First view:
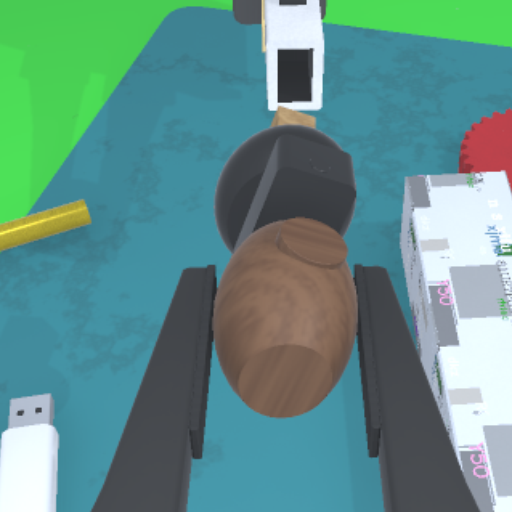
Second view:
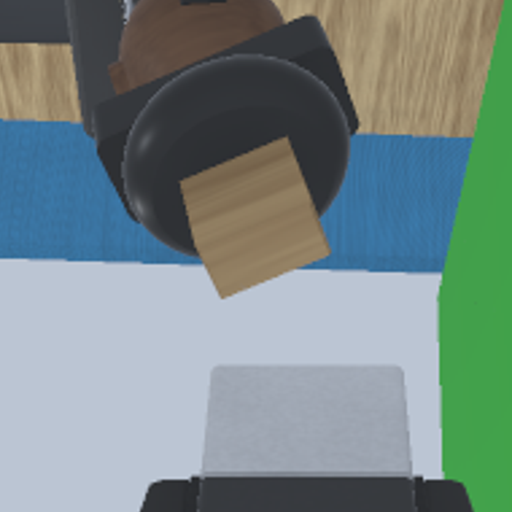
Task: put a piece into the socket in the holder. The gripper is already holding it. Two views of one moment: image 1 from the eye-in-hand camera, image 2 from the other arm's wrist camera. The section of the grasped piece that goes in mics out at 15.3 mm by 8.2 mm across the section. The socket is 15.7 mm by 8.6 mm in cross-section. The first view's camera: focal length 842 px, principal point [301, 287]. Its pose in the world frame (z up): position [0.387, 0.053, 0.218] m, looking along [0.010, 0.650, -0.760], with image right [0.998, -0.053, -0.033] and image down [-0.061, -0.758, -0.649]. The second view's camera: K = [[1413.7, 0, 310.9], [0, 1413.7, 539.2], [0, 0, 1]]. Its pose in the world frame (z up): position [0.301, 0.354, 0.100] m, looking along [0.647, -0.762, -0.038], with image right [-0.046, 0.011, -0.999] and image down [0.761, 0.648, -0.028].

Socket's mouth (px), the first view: [295, 76]
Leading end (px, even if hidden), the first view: [284, 139]
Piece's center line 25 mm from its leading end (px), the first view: [284, 203]
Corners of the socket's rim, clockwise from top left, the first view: [277, 49], [313, 48], [311, 101], [277, 102]
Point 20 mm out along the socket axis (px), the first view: [299, 128]
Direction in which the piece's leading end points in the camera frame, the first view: [-0.02, -0.63, 0.77]
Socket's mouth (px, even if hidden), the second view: [307, 417]
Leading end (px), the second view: [265, 252]
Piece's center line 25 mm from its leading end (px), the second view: [236, 158]
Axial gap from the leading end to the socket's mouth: 30.0 mm
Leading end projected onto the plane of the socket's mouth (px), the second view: [258, 389]
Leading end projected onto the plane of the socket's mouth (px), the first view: [279, 58]
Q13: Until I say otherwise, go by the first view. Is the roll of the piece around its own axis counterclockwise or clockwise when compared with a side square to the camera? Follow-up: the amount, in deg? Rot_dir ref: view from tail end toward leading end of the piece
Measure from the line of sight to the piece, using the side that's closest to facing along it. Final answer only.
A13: Clockwise, 19 degrees
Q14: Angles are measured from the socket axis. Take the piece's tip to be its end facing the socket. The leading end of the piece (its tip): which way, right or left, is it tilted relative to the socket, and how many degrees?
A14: Right, 2°
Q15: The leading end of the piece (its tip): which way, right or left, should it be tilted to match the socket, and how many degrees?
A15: Left, 2°
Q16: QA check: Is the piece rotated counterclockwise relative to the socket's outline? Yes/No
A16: No
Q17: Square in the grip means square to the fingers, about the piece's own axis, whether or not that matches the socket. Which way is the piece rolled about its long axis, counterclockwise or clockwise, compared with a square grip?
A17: Clockwise
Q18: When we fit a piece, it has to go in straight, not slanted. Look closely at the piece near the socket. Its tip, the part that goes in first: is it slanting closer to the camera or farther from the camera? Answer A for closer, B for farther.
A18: B
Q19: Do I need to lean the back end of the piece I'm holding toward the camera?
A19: No.
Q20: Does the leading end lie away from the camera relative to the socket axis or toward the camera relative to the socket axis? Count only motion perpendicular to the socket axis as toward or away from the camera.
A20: Toward
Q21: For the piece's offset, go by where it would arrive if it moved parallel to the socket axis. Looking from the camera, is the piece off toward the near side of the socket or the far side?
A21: Near side
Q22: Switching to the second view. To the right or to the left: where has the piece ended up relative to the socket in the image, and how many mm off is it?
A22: To the left, 5.4 mm
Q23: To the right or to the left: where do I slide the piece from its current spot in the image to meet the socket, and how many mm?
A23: To the right, 5.4 mm
